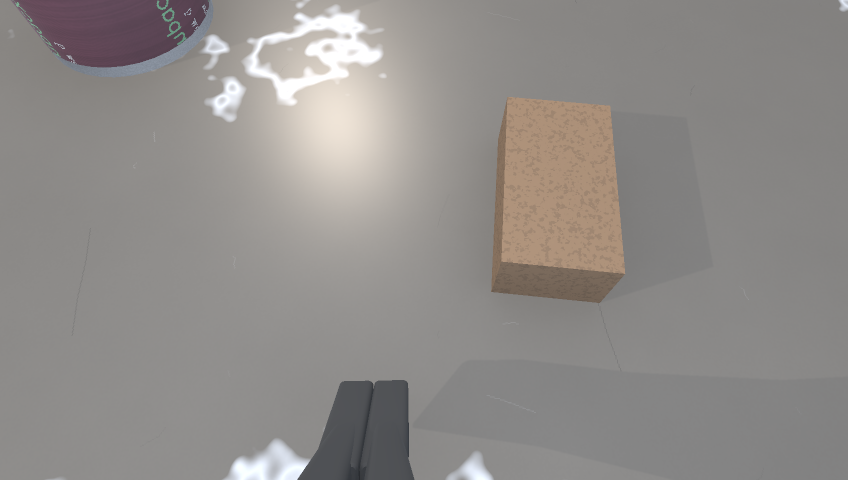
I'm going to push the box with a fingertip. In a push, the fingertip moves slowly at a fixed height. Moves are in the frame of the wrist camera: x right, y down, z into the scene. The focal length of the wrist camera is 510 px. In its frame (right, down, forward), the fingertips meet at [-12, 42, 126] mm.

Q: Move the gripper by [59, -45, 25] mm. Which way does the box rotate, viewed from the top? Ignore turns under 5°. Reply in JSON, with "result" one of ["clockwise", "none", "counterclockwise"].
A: {"result": "counterclockwise"}
